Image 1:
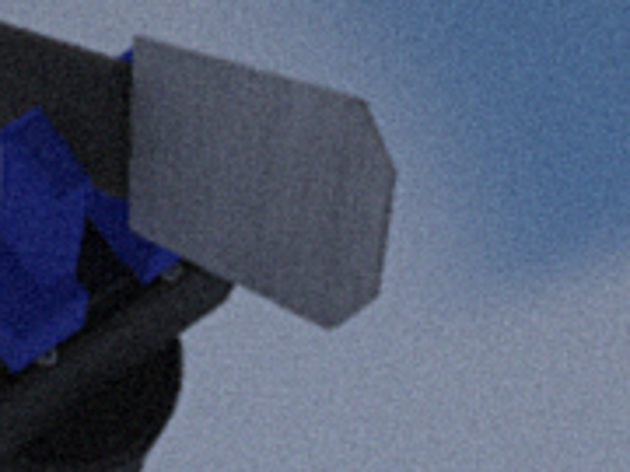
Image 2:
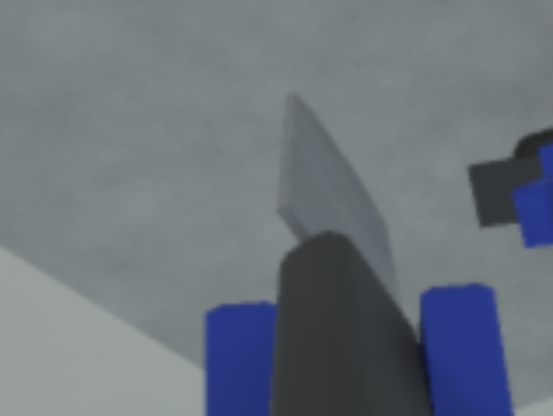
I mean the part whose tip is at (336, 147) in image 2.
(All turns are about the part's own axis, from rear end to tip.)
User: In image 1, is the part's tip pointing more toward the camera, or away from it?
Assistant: toward
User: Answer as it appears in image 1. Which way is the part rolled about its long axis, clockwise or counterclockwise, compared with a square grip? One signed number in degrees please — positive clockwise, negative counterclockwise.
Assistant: 29
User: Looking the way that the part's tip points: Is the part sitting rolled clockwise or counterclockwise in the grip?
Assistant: counterclockwise
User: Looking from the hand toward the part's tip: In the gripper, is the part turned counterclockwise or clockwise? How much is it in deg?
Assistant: 29° counterclockwise
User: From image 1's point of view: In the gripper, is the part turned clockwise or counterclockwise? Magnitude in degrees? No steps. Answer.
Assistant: 29° clockwise
